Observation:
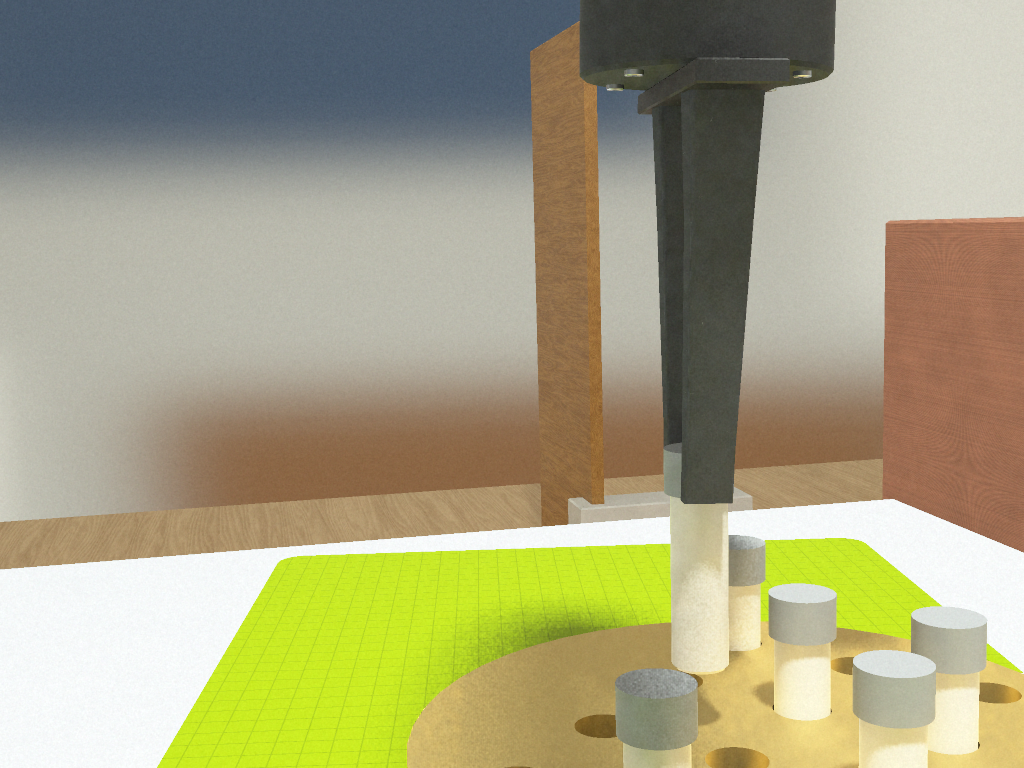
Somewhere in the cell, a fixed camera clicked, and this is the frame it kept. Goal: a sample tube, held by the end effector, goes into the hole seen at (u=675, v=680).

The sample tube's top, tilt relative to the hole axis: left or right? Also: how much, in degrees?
0.0°
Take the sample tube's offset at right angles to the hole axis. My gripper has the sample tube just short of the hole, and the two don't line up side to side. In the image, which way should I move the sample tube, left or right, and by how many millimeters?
Left, 7 mm
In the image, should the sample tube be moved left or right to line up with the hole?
Left
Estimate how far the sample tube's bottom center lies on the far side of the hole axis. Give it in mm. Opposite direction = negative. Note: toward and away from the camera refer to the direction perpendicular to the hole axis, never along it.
-34
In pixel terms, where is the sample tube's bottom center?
[700, 665]
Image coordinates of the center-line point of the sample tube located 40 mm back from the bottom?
[699, 530]
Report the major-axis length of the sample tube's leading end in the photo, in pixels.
51 px
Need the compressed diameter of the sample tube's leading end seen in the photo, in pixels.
18 px
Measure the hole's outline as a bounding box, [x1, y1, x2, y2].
[648, 671, 703, 690]
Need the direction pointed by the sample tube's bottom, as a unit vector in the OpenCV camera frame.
[0.03, 0.99, 0.13]
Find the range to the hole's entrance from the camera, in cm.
41.2 cm
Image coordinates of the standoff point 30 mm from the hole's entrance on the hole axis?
[674, 589]
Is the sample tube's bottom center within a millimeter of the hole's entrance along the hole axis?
no
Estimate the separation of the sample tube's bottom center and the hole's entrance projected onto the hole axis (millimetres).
18 mm
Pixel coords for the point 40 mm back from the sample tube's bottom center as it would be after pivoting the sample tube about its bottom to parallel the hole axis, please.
[699, 530]
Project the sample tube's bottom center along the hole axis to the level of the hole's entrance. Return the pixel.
[700, 723]
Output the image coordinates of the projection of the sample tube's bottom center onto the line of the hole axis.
[675, 627]
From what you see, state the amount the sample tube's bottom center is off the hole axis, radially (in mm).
35 mm
